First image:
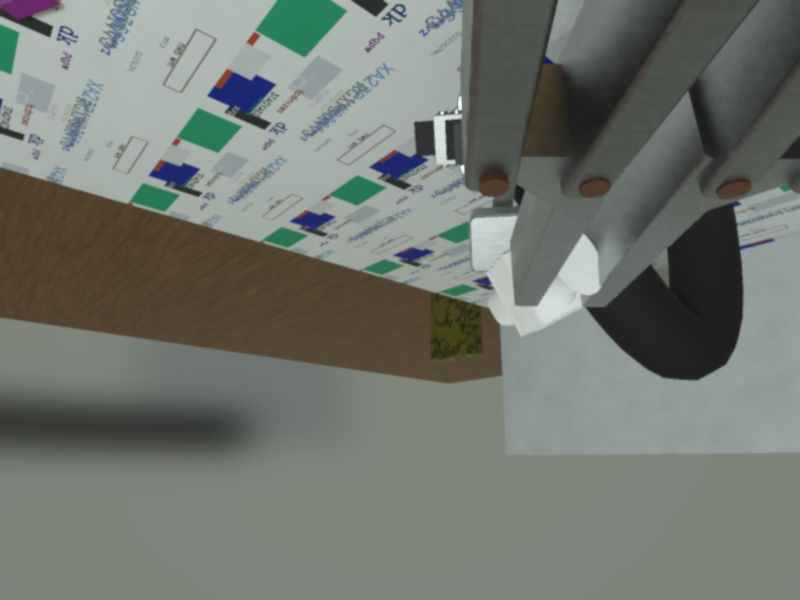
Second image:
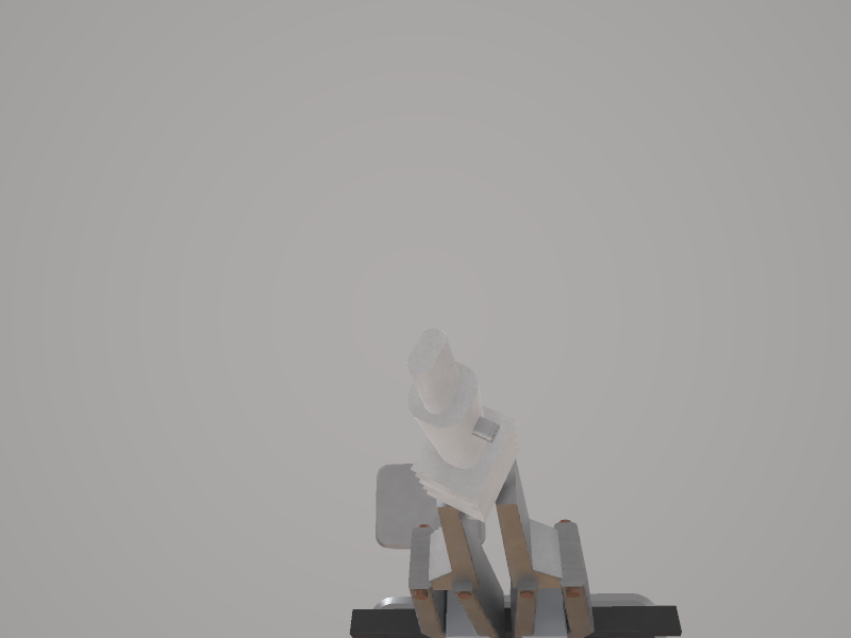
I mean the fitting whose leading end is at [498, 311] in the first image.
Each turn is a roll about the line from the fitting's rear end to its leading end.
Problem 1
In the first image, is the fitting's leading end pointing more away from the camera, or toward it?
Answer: away
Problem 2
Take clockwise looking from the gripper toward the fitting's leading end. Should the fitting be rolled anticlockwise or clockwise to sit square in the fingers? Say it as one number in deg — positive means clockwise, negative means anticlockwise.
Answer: 28
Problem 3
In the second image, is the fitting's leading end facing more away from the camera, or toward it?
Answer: toward
